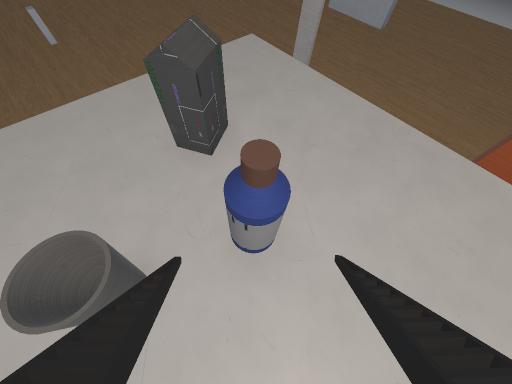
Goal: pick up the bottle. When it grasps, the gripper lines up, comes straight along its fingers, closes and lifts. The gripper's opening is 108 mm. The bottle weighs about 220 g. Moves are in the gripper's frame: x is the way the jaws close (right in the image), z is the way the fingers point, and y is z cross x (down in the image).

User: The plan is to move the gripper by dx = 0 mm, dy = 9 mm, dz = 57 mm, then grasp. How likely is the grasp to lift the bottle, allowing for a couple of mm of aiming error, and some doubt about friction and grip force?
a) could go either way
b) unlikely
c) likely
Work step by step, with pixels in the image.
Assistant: Open fingertips: (199, 234) and (309, 234)
Their height above the table: 61 mm
Way in: clear.
The fingers overlap it by 6 mm from their tips.
They only catch its edge, so the first finger pushes it aside.
Answer: b
